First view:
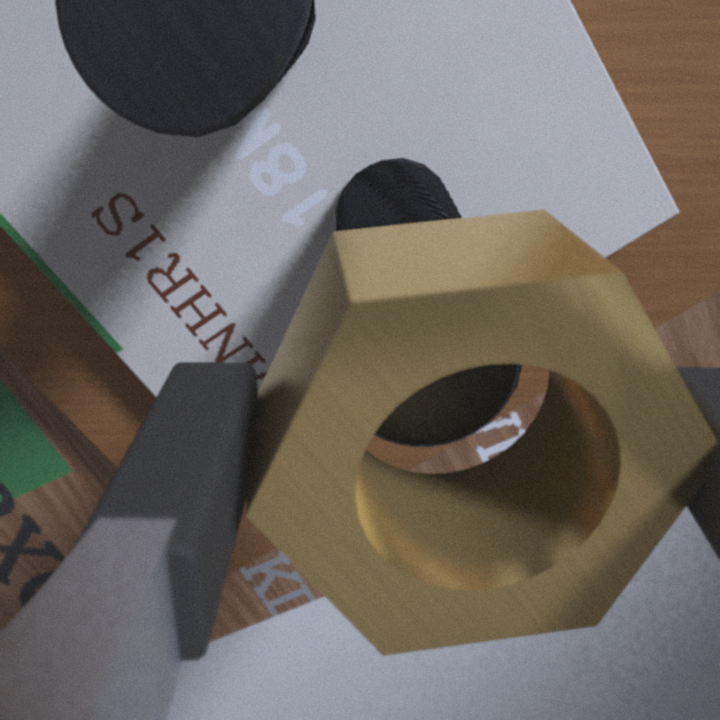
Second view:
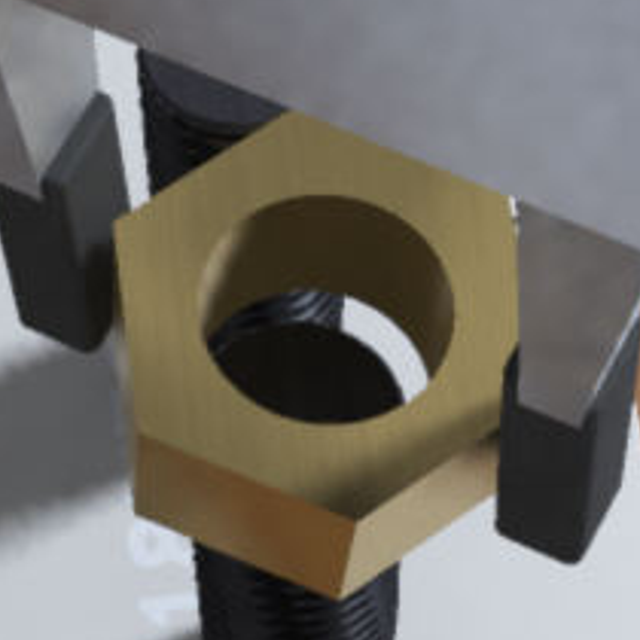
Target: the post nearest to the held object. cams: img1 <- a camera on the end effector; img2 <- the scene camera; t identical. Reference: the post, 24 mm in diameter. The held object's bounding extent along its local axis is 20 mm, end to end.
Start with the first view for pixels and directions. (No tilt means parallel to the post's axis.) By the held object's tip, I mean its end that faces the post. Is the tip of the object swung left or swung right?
It's swung left.
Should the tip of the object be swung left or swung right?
It should be swung right.
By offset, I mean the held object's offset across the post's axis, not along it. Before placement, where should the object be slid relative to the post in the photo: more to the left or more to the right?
It should be slid more to the left.
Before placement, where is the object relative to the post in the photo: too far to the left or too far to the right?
It's too far to the right.
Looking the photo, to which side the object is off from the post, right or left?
Right
